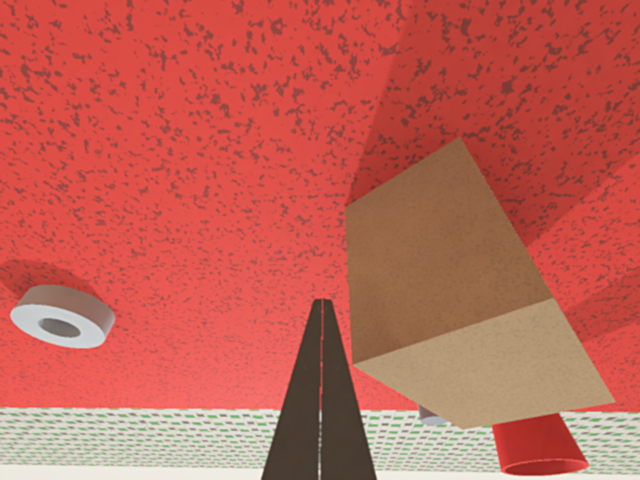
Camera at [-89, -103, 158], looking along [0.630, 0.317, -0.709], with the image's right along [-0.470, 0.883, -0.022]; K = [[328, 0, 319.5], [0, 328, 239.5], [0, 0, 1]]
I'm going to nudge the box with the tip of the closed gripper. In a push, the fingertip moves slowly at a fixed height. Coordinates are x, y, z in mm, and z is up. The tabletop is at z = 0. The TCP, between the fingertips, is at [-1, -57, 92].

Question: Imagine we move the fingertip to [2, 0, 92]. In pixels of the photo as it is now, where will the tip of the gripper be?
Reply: [439, 348]

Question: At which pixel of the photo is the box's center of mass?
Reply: [461, 291]

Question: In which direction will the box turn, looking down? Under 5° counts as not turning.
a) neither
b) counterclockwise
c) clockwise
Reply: a
